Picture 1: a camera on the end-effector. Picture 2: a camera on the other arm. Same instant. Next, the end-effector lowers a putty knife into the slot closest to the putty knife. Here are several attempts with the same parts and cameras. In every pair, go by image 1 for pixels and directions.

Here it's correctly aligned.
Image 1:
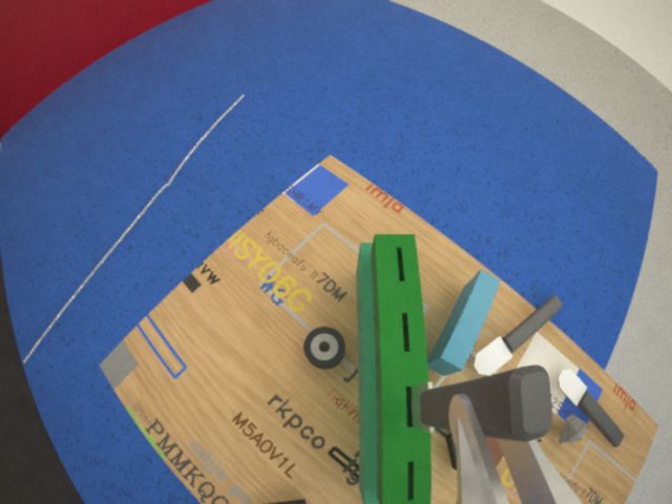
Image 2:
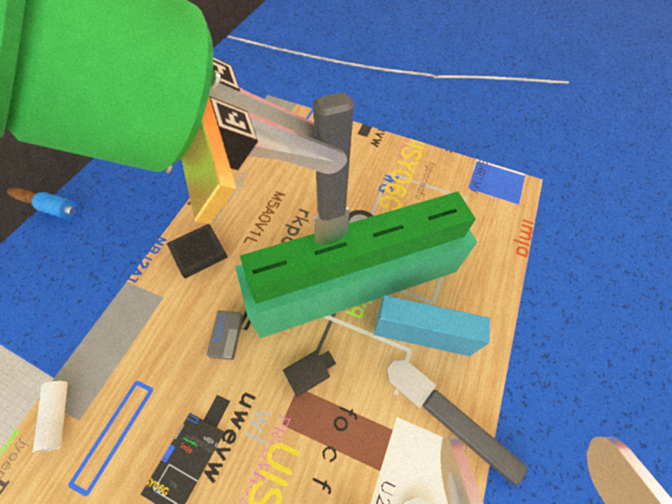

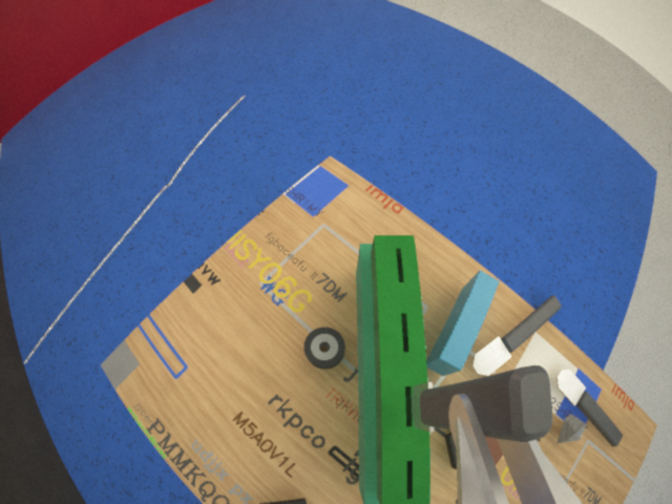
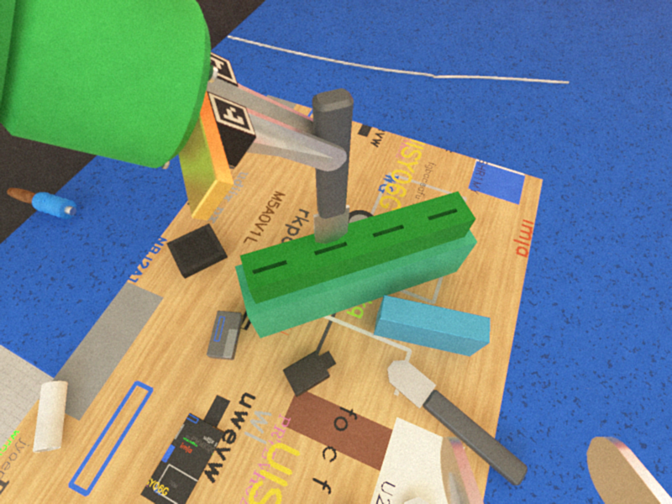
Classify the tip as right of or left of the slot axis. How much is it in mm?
0 mm
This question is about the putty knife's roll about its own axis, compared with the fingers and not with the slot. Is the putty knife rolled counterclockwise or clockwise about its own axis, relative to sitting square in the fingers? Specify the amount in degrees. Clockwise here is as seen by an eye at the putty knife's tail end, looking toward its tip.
0°
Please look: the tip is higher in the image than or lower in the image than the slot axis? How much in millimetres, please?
0 mm
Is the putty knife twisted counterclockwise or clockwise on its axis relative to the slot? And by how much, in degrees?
0°
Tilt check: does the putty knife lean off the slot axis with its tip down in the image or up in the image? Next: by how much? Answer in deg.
0°
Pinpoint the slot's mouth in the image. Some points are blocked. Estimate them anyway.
(408, 406)
